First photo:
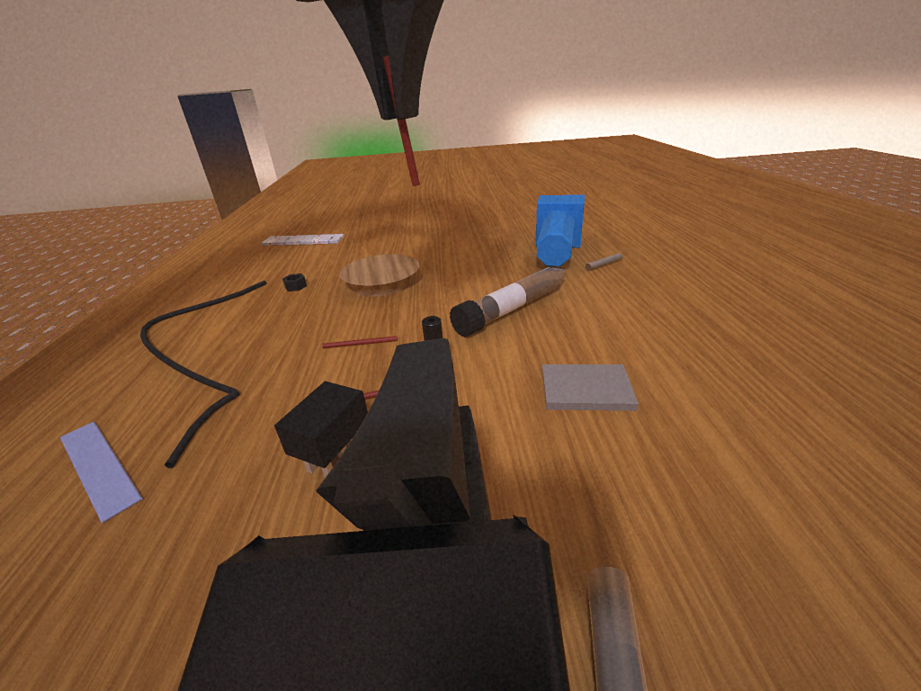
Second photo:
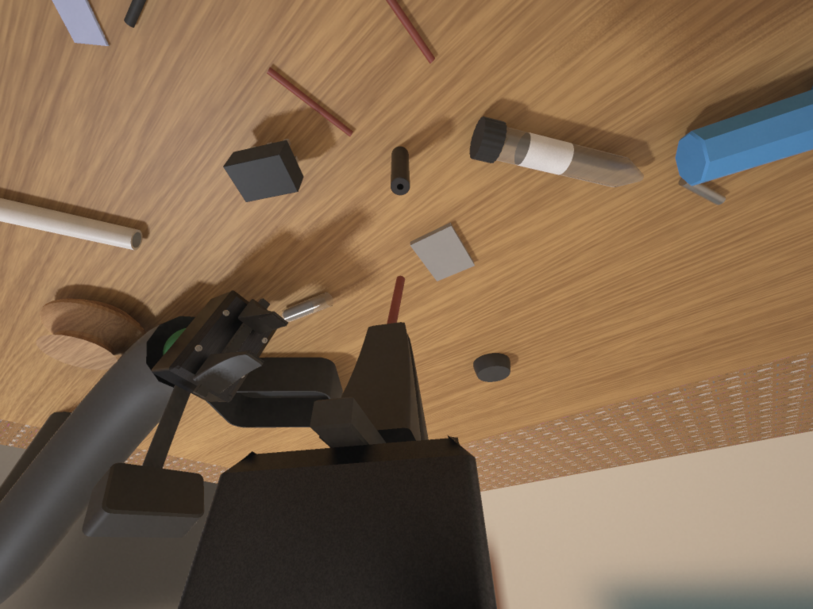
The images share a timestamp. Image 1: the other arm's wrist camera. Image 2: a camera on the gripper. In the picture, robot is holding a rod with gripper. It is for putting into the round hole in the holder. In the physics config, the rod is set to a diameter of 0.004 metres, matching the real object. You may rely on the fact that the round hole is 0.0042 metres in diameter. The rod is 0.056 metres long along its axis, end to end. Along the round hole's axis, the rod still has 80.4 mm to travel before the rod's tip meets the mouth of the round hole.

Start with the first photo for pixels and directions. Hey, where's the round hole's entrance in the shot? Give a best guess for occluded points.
(431, 320)
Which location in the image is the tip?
(416, 184)
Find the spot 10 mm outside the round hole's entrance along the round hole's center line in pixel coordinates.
(429, 305)
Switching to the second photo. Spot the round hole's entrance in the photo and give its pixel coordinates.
(400, 186)
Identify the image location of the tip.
(400, 278)
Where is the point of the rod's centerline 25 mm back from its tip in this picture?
(392, 320)
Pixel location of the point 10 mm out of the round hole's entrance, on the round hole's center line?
(400, 195)
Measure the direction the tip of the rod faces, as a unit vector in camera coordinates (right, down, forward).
[0.13, -0.74, 0.67]
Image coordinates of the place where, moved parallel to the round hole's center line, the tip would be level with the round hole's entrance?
(400, 187)
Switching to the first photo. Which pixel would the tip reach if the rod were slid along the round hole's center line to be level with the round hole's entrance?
(431, 320)
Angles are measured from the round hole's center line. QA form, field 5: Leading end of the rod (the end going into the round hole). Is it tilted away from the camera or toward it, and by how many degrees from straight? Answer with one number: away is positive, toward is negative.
5.1°
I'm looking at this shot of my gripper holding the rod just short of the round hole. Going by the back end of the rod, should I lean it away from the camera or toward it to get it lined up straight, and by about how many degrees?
Away from the camera, 5.1°
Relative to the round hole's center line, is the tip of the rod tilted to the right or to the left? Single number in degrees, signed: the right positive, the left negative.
+6.5
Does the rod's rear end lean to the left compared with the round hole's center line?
yes
